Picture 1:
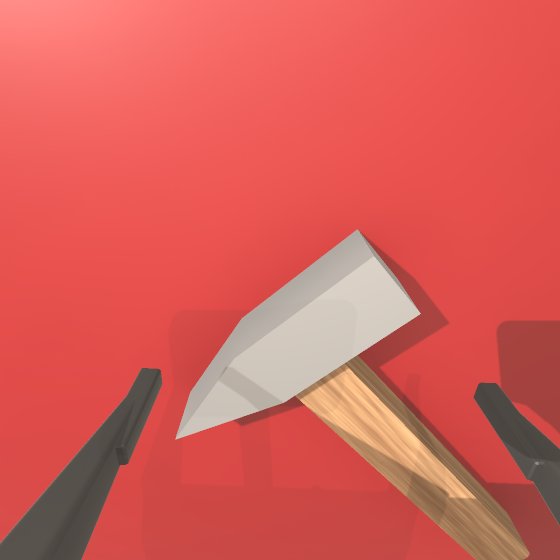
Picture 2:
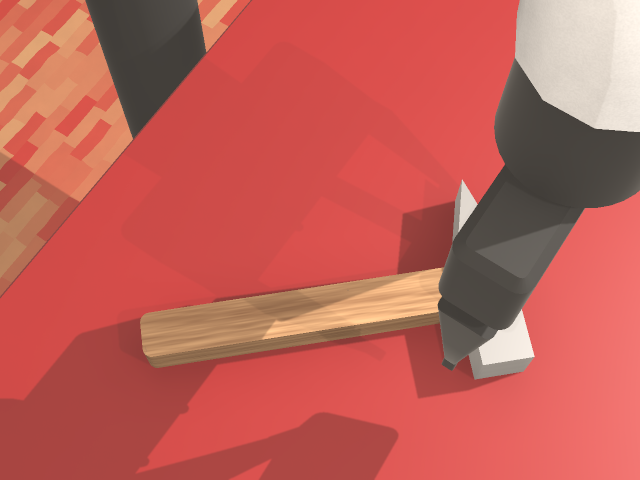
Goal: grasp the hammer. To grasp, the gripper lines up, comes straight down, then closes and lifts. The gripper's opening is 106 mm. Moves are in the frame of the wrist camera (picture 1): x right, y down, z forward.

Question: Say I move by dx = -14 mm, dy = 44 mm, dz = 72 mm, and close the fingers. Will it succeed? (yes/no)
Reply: no

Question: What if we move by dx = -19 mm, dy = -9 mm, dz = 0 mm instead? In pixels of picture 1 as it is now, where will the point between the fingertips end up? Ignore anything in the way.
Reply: [264, 356]

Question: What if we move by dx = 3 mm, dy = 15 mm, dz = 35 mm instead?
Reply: [318, 395]
